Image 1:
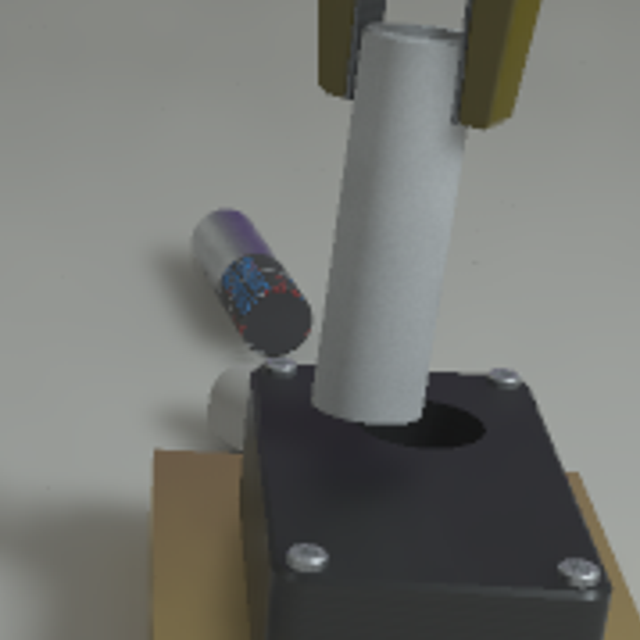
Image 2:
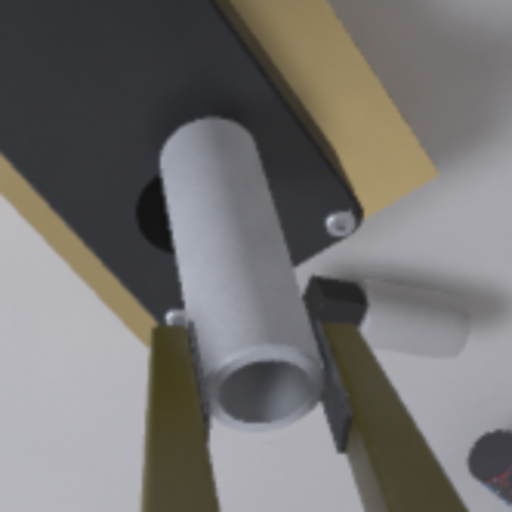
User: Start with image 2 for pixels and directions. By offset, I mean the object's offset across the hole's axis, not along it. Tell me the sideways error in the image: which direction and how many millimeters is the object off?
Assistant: Right, 6.0 mm
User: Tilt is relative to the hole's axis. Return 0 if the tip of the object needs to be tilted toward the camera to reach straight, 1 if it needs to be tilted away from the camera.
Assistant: 1
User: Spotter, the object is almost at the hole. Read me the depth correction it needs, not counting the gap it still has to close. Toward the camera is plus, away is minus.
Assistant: -15.4 mm
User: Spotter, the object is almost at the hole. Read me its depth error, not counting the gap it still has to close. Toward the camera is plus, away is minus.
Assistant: +15.4 mm
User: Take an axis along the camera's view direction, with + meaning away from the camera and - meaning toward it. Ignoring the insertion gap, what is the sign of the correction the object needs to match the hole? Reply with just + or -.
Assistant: +
